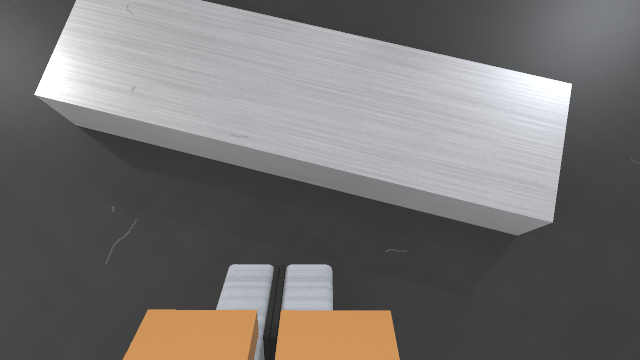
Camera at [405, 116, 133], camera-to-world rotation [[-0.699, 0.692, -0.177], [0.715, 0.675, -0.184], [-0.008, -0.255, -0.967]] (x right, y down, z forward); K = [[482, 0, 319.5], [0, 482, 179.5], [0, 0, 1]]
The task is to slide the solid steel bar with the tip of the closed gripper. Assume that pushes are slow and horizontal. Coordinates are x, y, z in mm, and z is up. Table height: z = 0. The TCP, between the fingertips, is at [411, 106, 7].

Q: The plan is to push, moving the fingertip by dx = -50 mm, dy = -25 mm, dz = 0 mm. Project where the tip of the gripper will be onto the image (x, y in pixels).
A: [347, 99]

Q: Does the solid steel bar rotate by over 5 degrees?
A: Yes

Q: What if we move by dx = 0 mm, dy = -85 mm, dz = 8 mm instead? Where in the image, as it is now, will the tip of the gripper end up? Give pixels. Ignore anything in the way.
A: [59, 67]

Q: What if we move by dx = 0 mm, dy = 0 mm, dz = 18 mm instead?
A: [274, 291]
